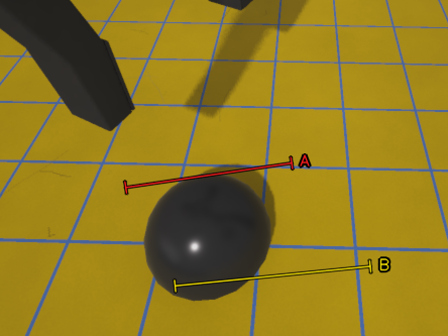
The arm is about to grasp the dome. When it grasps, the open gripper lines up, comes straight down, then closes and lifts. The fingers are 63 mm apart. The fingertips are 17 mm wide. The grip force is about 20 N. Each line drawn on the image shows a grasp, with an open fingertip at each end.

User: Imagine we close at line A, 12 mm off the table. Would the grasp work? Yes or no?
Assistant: No
